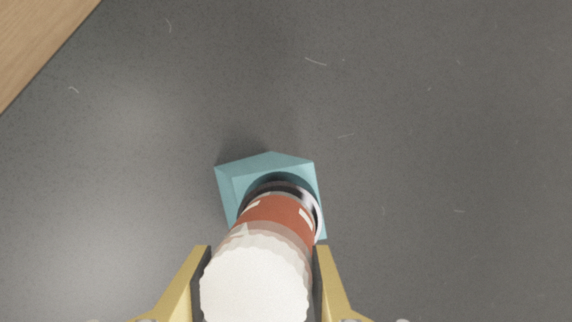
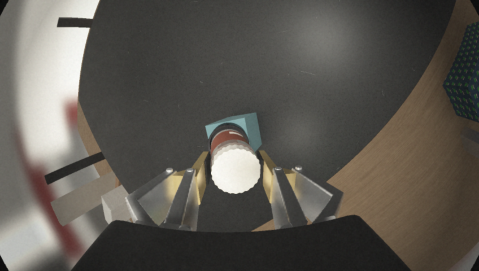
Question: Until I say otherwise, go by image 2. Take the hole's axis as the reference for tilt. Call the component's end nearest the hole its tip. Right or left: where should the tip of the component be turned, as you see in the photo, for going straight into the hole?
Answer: right
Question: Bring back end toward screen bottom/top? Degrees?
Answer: Toward screen top, 3°
